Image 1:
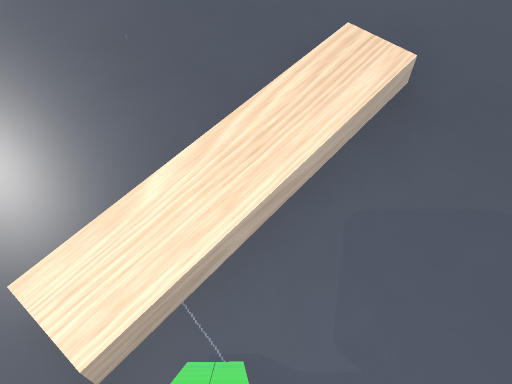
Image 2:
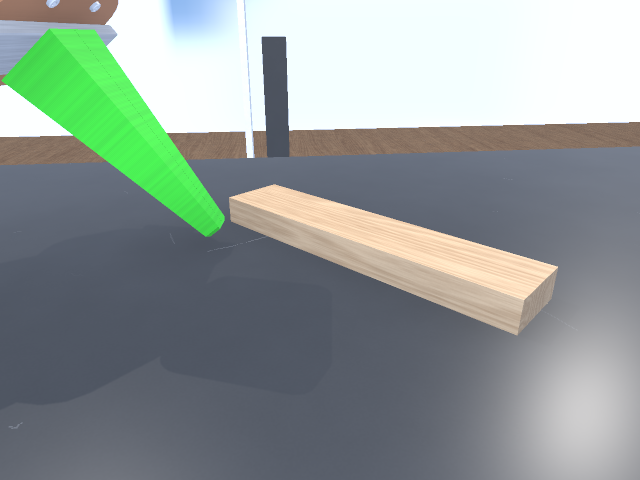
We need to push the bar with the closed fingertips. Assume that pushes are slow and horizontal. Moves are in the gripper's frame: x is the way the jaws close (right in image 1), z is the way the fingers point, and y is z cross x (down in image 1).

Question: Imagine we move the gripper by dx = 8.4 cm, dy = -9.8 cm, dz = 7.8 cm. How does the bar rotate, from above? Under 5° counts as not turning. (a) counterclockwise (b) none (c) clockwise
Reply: b
